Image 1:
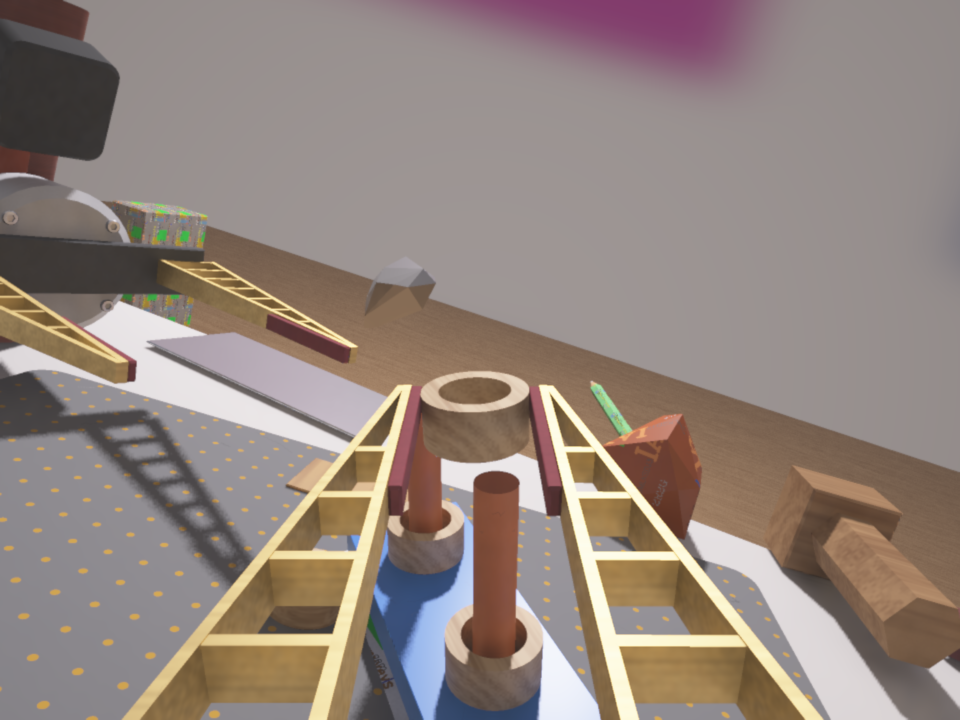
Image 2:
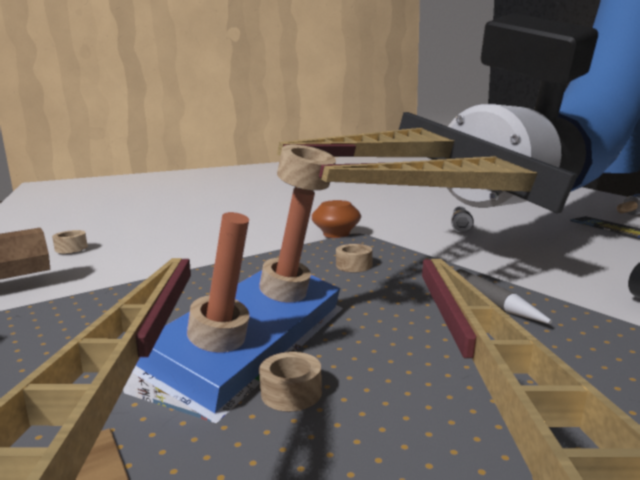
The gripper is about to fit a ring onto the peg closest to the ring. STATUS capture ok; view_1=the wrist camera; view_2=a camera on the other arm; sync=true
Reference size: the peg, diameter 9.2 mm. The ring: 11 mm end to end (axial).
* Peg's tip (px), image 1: [496, 481]
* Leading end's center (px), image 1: [476, 439]
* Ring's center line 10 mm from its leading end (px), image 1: [474, 393]
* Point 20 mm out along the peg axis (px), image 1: [498, 387]
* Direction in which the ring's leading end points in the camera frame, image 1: [0.03, 0.94, 0.33]
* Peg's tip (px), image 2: [304, 190]
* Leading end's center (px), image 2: [303, 179]
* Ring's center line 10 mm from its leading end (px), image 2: [308, 155]
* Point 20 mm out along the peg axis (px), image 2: [314, 143]
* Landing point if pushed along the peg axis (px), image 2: [299, 195]
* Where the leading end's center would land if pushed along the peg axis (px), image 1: [476, 468]

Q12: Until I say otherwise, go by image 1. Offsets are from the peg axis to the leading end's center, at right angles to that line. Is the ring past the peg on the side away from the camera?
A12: Yes

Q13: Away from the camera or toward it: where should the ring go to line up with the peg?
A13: Toward it

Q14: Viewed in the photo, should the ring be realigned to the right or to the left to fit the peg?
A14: Right

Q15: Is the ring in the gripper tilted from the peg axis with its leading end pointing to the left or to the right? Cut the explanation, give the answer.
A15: Right

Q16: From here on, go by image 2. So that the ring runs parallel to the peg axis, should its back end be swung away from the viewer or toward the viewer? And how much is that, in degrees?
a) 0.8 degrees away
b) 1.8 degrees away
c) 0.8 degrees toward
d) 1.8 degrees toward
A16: b

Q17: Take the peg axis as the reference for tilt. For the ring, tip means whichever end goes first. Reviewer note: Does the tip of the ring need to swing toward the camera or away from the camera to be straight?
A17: The tip needs to swing 1.8° toward the camera.
